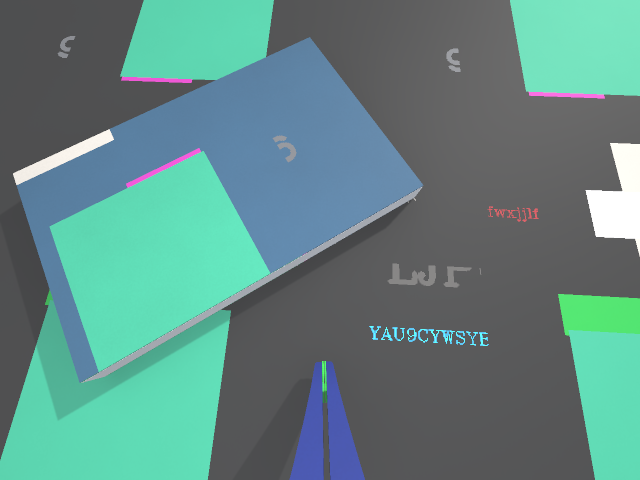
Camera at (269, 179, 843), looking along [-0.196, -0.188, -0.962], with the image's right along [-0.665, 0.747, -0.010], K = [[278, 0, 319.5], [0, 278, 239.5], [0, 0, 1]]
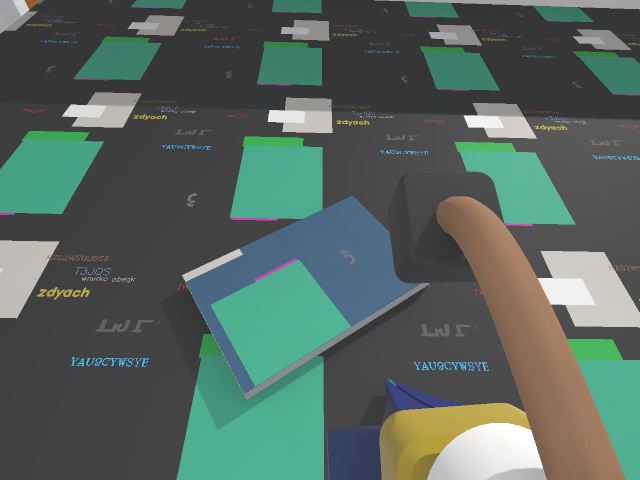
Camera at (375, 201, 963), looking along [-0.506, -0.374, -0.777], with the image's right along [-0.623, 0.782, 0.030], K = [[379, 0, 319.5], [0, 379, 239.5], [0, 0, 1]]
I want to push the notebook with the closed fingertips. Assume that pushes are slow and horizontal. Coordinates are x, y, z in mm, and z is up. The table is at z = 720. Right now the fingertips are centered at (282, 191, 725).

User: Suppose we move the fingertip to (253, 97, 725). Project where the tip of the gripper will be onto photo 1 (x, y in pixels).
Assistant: (215, 173)

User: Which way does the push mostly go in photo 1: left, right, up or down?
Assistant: up

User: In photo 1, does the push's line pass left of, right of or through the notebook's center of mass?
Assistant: Through it

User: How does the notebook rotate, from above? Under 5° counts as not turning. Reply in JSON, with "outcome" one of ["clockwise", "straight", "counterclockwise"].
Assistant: {"outcome": "straight"}
